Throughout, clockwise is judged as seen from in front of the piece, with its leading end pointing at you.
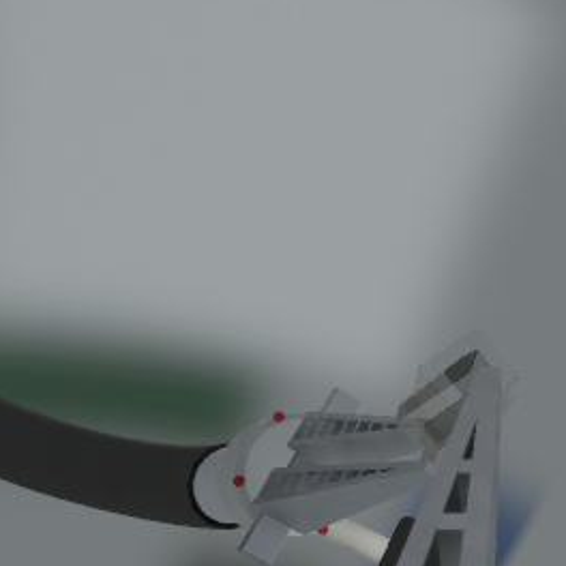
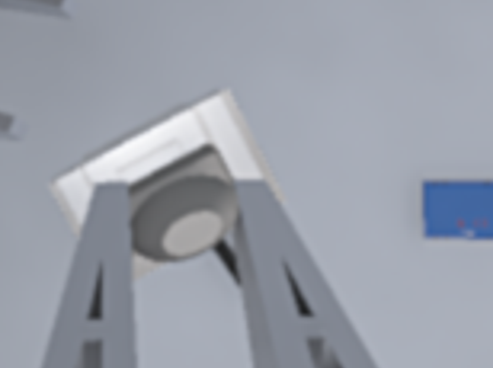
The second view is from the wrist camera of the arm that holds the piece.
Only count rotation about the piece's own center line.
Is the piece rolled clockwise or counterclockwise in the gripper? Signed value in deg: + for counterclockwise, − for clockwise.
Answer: -27
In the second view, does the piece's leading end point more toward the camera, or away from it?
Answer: away
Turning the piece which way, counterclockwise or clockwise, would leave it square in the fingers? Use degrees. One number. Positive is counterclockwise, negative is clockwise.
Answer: +27
